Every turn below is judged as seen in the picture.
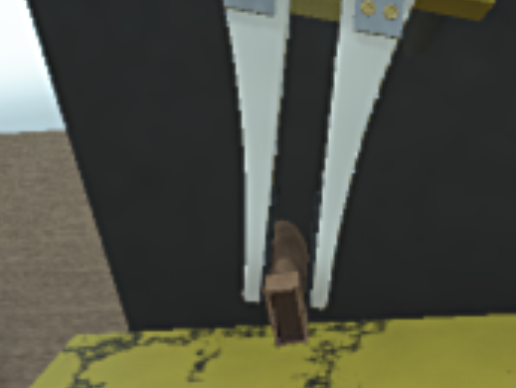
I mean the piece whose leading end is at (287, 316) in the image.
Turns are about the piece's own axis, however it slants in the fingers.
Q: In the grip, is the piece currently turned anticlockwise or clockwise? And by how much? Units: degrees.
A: anticlockwise, 15°
